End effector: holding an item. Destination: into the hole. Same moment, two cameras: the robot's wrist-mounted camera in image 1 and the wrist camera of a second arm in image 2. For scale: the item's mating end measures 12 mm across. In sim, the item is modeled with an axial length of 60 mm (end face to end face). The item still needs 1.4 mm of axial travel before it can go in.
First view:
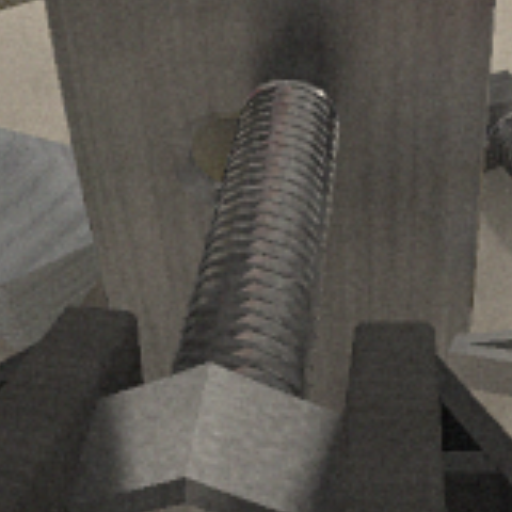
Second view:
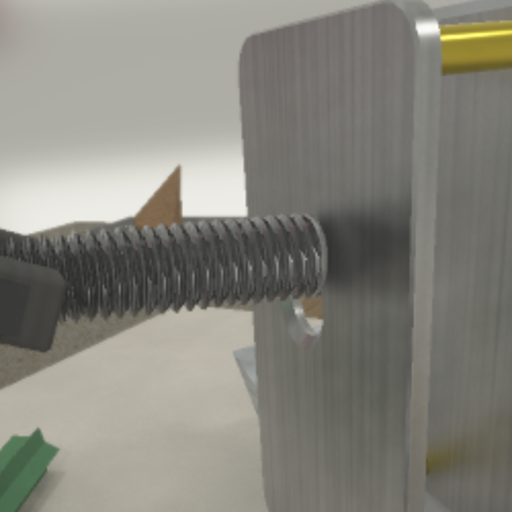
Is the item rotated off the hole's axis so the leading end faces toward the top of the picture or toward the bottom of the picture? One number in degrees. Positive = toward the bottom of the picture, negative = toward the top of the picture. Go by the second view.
3
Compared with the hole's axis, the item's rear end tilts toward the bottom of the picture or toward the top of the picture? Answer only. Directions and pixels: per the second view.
Up
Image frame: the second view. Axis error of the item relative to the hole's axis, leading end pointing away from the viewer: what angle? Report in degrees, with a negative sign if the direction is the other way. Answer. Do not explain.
1
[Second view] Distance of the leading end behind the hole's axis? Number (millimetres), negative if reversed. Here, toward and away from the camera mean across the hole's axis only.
-9.4
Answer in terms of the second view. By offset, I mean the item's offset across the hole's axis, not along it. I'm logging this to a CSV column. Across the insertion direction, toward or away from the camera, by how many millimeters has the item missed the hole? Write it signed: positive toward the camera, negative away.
9.4
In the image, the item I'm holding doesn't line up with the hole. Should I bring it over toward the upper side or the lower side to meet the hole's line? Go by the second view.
lower
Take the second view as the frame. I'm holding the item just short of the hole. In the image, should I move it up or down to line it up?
down
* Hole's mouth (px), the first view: (235, 164)
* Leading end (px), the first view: (290, 119)
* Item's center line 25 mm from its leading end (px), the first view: (263, 260)
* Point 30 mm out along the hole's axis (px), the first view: (193, 348)
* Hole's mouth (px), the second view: (298, 297)
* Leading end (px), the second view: (310, 255)
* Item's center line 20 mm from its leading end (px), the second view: (173, 268)
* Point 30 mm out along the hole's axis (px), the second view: (108, 331)
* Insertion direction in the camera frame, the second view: [0.95, -0.19, 0.25]
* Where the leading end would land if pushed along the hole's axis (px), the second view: (319, 253)
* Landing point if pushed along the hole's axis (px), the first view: (291, 113)
